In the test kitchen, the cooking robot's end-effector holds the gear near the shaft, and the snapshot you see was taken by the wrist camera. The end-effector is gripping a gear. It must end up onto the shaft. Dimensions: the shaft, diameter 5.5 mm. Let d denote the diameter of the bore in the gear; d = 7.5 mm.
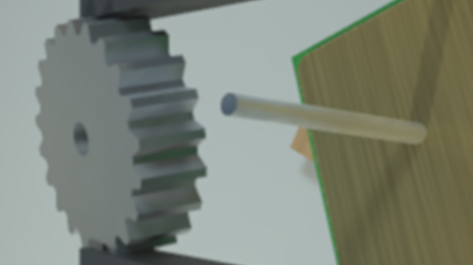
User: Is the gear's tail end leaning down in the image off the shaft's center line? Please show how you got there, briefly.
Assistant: Leading end at (139, 130)
10 mm back along its center line: (97, 136)
If it were straight, that would be at (100, 124)
The difference has a component of 12.6 px down in the image
At about 4.71 px/mm, that's 12.6 / 4.71 = 2.7 mm
Its tail end leans asin(2.7 / 10) = 16° that way, so its leading end points up in the image
Answer: yes
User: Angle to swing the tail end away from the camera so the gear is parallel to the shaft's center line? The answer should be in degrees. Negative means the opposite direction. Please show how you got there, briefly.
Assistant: Leading end at (139, 130)
10 mm back along its center line: (97, 136)
If it were straight, that would be at (100, 124)
The difference has a component of 3.4 px farther from the camera
At about 2.69 px/mm, that's 3.4 / 2.69 = 1.3 mm
Its tail end leans asin(1.3 / 10) = 7° that way, so its leading end points closer to the camera
Answer: -7
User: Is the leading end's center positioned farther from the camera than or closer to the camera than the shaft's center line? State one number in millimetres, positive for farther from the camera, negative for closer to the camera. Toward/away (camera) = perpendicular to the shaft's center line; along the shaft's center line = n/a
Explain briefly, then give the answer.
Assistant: Leading end at (139, 130), shaft at (228, 104)
Gap along the axis ≈ 25.7 mm
Pushed straight on, it lands at (232, 142)
Its miss has a component of 10.3 px closer to the camera
Scale that way ≈ 3.11 px/mm
Offset = 10.3 / 3.11 = 3.3 mm
Answer: -3.3
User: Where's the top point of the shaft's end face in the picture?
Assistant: (230, 92)
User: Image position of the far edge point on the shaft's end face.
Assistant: (220, 103)
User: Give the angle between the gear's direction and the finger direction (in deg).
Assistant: 99
